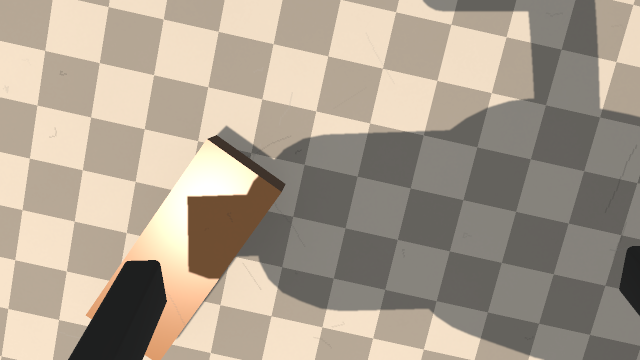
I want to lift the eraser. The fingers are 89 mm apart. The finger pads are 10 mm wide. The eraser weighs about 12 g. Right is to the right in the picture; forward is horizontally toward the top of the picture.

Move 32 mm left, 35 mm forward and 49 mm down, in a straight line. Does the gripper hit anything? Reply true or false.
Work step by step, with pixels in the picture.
Path of the gripper's tip: [390, 272] to [255, 91]
Height above the table: 41 mm to -8 mm
After 56 mm, a finger hits the table at [451, 124].
Answer: true

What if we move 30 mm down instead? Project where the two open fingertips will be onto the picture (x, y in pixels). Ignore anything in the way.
[199, 241] and [560, 230]
